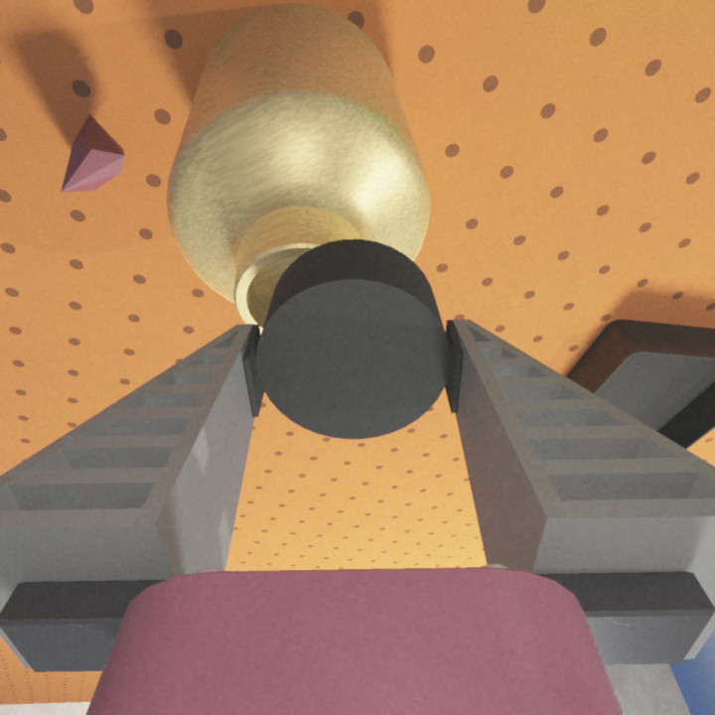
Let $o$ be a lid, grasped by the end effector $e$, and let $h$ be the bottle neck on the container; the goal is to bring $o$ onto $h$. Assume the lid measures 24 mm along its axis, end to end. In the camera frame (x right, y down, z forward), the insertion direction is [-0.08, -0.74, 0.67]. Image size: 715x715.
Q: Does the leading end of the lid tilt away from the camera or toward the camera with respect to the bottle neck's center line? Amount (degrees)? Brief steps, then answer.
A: If it were straight, the lid would be seen about 44° from end-on
It's seen about 29° from end-on
Its back end leans 44 - 29 = 15° toward the camera, so its leading end points away from the camera
Answer: Away, 15 deg

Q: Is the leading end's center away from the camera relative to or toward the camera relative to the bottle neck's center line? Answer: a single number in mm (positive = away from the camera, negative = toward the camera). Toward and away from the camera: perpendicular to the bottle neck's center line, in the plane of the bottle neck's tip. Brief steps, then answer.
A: Leading end at [353, 317], bottle neck at [303, 302]
Gap along the axis ≈ 7.1 mm
Pushed straight on, it lands at [351, 300]
Its miss has a component of 1.2 px away from the camera
Scale that way ≈ 2.59 px/mm
Offset = 1.2 / 2.59 = 0.5 mm
Answer: 0.5

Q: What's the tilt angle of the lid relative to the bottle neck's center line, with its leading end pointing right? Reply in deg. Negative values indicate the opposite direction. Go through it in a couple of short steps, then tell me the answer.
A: Leading end at [353, 317]
20 mm back along its center line: [353, 357]
If it were straight, that would be at [359, 373]
The difference has a component of 6.1 px left
At about 4.03 px/mm, that's 6.1 / 4.03 = 1.5 mm
Its back end leans asin(1.5 / 20) = 4° that way, so its leading end points right
Answer: 4
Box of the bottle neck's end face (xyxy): [236, 248, 369, 346]
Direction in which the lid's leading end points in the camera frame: [0.00, -0.54, 0.84]
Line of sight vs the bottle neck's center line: 42 deg
